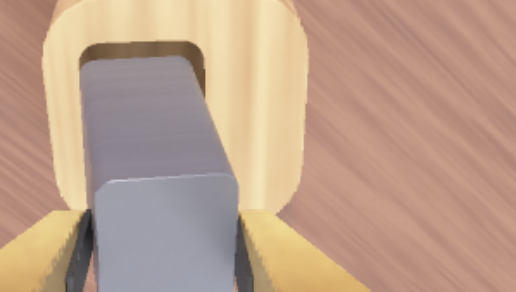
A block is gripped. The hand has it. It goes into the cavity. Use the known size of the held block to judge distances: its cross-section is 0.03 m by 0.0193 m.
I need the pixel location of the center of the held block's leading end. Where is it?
(137, 138)

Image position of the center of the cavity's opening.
(145, 128)

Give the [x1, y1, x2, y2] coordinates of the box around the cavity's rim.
[76, 39, 206, 208]

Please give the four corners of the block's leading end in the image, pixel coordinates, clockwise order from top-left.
(77, 60), (192, 54), (190, 206), (87, 213)

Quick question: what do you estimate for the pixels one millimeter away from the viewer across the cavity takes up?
5.1

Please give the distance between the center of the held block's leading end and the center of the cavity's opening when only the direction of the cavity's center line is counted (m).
0.0033 m

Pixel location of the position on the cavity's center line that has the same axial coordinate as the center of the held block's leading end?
(144, 136)

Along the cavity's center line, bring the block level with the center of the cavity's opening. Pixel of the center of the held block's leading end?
(137, 129)

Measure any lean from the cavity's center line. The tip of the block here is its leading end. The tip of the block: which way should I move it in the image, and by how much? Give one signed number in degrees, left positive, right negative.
-7.3°

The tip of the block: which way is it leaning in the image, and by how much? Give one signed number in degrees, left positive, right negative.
7.3°

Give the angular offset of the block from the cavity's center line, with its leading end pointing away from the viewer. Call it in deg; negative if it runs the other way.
-0.5

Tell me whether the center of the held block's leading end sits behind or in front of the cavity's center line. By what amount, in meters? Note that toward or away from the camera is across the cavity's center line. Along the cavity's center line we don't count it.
Behind, 0.0003 m

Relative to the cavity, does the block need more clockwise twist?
No.

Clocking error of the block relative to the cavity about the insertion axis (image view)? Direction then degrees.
CW 1.9 deg
